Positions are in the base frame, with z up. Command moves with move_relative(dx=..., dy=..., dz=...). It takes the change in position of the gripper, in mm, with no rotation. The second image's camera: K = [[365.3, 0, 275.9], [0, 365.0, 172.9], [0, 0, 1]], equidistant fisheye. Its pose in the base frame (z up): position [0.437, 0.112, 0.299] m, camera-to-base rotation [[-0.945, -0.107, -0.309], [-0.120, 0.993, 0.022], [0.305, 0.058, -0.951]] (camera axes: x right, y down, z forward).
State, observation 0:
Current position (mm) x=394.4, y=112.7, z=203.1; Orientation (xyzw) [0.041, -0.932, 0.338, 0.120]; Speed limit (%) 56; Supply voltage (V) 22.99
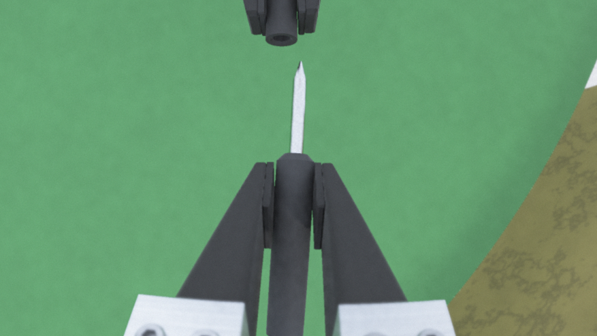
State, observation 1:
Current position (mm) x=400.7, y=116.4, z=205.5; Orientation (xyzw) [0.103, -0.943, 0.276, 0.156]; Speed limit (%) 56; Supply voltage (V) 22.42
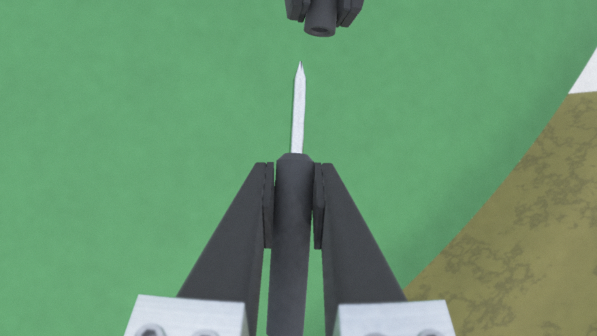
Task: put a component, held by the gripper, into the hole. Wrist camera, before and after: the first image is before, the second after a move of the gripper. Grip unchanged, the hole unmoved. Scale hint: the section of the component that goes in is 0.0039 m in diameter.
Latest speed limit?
56%
